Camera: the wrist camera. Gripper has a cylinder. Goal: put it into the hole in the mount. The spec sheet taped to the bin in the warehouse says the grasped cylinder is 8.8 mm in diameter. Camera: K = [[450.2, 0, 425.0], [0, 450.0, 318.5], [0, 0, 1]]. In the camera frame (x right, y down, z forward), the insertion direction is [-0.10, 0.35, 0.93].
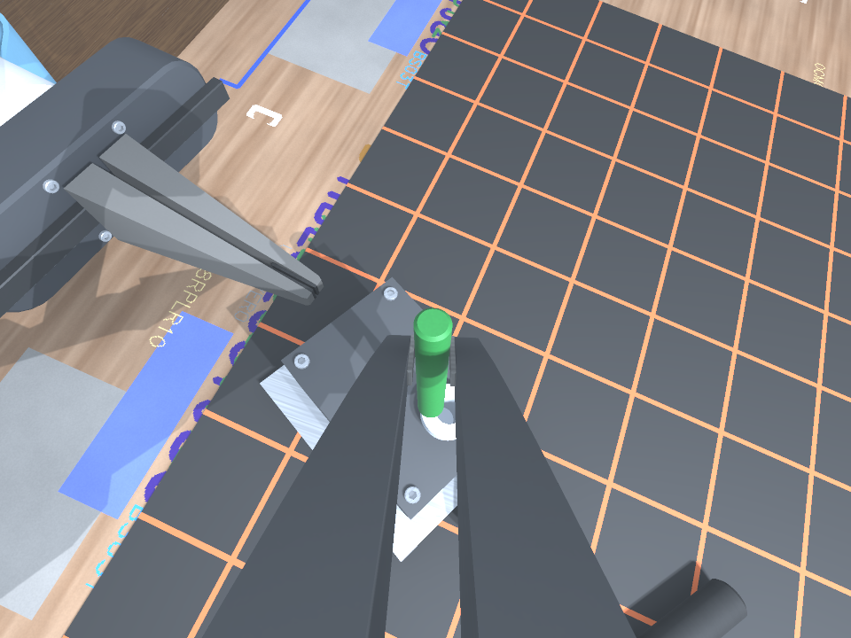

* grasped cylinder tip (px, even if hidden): [430, 405]
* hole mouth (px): [449, 410]
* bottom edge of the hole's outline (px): [449, 424]
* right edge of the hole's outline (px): [462, 410]
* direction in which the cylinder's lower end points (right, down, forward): [0.00, 0.49, 0.87]
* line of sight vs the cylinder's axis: 18°
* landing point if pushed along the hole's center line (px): [428, 409]
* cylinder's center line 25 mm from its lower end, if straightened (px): [440, 390]

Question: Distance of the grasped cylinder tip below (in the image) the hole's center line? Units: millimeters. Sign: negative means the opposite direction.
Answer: -0.1

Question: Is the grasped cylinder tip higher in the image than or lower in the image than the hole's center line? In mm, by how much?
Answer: 0.1 mm higher

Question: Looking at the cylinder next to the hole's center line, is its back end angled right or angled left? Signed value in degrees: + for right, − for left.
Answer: -6

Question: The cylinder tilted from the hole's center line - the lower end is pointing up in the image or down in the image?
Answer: down

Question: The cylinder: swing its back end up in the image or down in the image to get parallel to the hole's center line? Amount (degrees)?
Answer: 8° down
